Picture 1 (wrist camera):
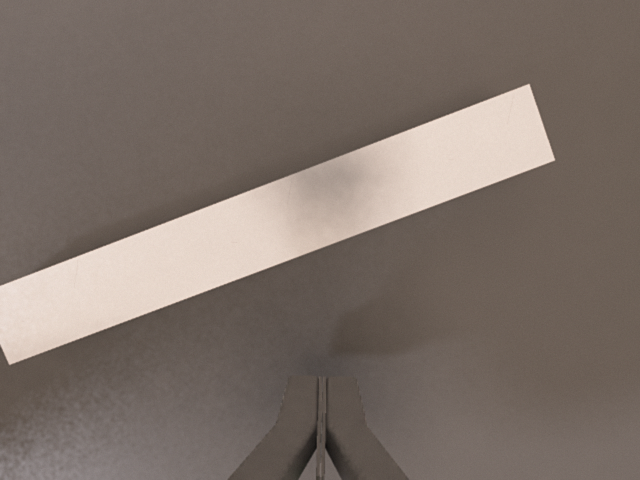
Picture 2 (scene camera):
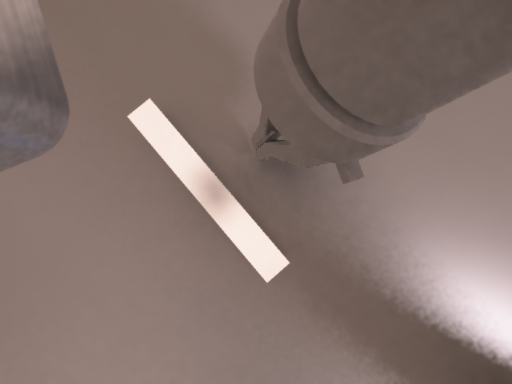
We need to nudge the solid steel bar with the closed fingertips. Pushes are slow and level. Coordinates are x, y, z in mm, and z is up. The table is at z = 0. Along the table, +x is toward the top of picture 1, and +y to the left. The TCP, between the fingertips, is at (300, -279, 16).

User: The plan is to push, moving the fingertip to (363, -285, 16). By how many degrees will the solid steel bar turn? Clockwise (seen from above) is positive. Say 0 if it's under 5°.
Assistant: -19

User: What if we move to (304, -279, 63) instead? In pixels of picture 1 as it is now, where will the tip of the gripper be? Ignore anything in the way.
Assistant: (320, 457)

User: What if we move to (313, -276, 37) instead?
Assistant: (309, 366)

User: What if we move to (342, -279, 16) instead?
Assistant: (322, 232)

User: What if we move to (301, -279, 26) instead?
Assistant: (321, 400)
